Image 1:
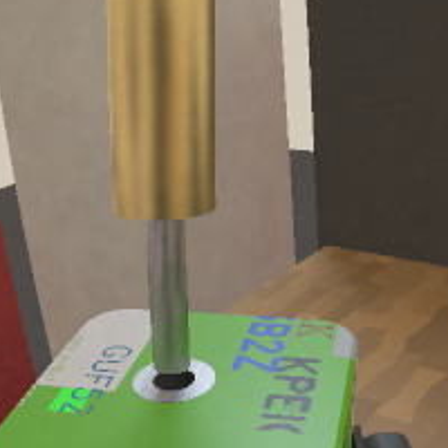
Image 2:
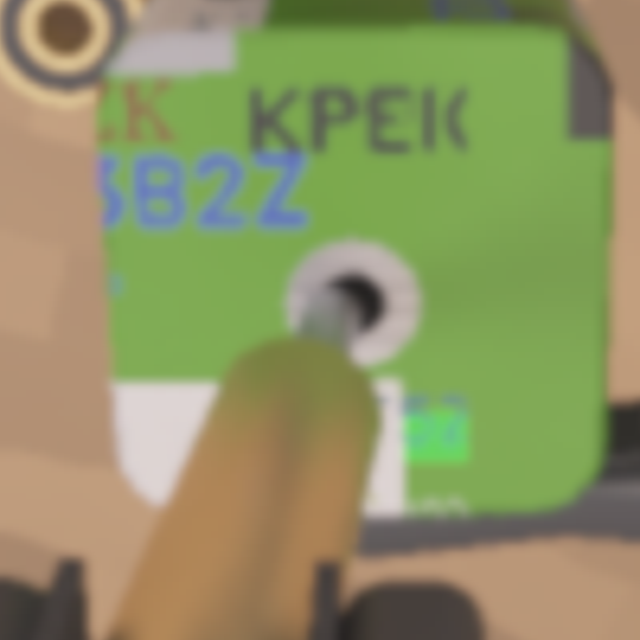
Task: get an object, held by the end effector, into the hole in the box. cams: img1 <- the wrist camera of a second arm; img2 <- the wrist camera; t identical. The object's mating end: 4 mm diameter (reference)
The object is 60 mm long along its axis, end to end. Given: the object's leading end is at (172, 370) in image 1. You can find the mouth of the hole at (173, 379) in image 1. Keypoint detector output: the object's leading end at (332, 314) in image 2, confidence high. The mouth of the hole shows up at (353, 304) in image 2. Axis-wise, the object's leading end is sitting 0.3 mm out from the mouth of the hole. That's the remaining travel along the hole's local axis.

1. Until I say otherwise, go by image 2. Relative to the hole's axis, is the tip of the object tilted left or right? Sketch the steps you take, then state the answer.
Tip at (332, 314)
30 mm back along its center line: (268, 503)
If it were straight, that would be at (314, 516)
The difference has a component of 46.4 px left
At about 18.84 px/mm, that's 46.4 / 18.84 = 2.5 mm
Its rear end leans asin(2.5 / 30) = 5° that way, so its tip points right
Answer: Right

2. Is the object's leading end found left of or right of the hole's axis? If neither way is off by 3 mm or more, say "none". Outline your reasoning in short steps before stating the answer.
Tip at (332, 314), hole at (353, 304)
Gap along the axis ≈ 0.3 mm
Pushed straight in, it lands at (333, 312)
Its miss has a component of 19.2 px left
Scale that way ≈ 14.93 px/mm
Offset = 19.2 / 14.93 = 1.3 mm
Answer: none

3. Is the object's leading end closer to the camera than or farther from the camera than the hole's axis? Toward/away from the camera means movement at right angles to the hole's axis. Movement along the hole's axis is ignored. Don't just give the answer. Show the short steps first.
Image 2: tip at (332, 314), hole at (353, 304)
Image 1: tip at (172, 370), hole at (173, 379)
Let g be the gap along the axis, d the offset away from image 2's camera, and s the offset to the right in image 2
s ≈ -1.3 mm
In image 2 it looks 0.8 mm out along the axis: 0.35 g + 0.94 d + 0.01 s = 0.8
In image 1 it looks 1.0 mm out along the axis: 0.85 g + 0.23 d - 0.47 s = 1.0
Solving: g = 0.2 mm, d = 0.8 mm
Answer: Farther

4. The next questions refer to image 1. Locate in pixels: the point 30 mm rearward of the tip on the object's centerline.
(161, 87)

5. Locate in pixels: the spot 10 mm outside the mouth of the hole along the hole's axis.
(164, 294)

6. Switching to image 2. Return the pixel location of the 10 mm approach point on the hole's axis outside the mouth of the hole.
(349, 360)

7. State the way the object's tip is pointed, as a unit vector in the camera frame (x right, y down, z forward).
[0.09, -0.37, 0.93]

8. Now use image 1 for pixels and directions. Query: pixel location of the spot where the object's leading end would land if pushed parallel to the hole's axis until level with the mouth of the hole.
(172, 372)
